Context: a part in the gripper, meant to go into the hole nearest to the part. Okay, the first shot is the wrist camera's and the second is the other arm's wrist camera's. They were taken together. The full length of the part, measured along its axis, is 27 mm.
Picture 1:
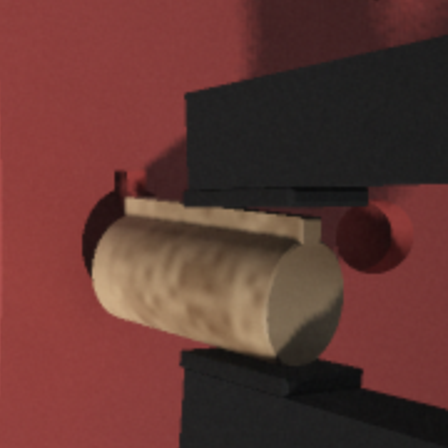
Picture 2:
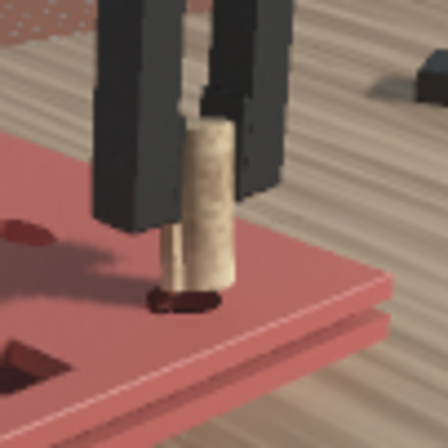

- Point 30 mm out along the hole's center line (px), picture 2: [193, 126]
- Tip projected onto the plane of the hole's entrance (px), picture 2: [198, 296]
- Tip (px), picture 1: [131, 266]
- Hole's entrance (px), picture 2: [184, 298]

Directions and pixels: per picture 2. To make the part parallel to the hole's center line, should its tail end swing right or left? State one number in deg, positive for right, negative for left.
4

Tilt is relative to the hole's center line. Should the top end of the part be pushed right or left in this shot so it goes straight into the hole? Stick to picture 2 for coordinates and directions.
Right.
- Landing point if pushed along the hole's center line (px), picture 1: [122, 265]
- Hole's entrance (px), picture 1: [130, 243]
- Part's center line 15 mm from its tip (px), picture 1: [220, 285]

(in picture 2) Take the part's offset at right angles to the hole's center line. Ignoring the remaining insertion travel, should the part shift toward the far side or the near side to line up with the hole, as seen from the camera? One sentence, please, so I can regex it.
It should shift toward the near side.

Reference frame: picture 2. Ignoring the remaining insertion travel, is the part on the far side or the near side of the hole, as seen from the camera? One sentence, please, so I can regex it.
It is on the far side.
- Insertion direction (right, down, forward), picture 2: [-0.06, 0.92, 0.39]
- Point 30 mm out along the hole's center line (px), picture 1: [286, 254]

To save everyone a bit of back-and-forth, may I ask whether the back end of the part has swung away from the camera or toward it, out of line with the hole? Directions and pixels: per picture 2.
Away

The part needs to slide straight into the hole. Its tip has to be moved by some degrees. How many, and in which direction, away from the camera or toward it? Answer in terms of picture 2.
10 degrees, away from the camera.
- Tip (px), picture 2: [199, 284]

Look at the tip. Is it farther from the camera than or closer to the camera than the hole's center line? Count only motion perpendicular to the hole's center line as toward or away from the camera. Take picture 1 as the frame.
Closer

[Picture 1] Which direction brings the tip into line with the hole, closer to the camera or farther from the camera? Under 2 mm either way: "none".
none
